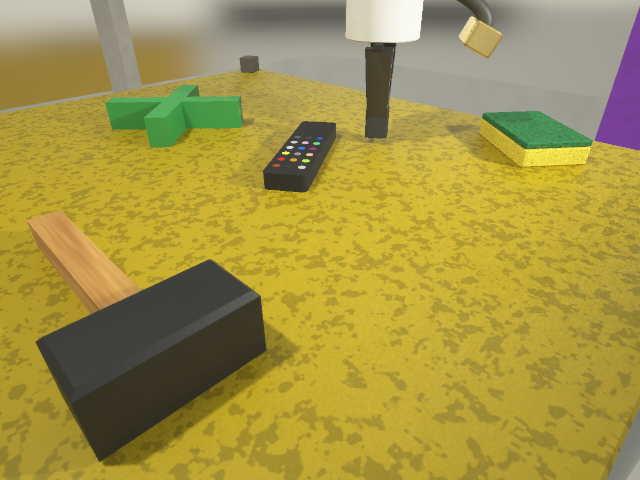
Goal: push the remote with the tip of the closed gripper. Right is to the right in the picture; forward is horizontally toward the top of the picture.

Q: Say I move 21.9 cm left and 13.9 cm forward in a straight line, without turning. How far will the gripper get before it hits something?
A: About 3.9 cm
